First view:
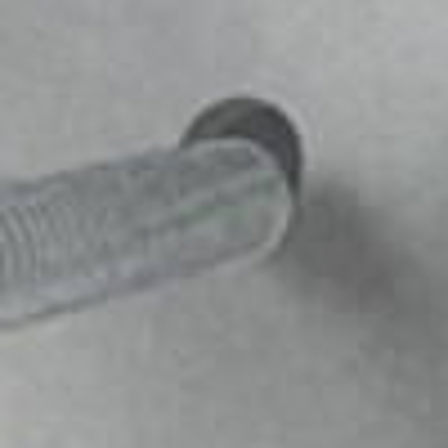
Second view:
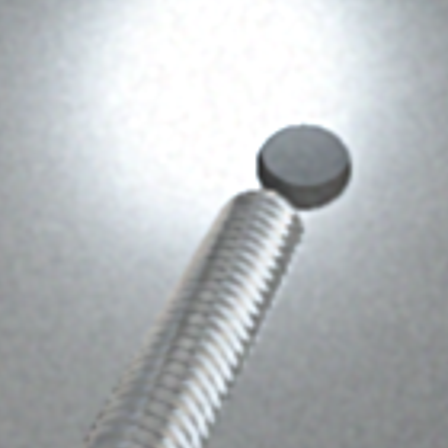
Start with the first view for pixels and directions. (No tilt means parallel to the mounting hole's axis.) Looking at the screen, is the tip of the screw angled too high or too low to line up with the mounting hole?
Too high

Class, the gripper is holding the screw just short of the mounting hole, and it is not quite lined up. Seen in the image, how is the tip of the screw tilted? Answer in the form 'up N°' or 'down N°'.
up 10°

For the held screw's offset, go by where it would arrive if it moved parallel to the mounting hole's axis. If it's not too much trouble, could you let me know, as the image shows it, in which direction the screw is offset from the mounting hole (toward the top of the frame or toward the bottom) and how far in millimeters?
Toward the bottom of the frame, 3 mm

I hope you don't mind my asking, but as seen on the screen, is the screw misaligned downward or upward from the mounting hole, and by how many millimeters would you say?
Downward, 3 mm

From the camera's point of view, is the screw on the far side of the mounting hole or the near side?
The near side
